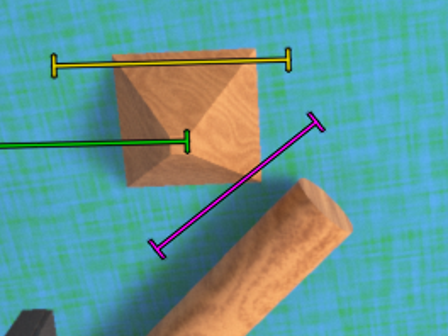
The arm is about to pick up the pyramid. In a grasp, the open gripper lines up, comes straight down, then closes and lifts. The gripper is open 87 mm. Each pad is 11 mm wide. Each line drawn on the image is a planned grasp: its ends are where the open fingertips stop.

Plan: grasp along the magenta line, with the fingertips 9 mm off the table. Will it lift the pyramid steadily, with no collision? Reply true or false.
false
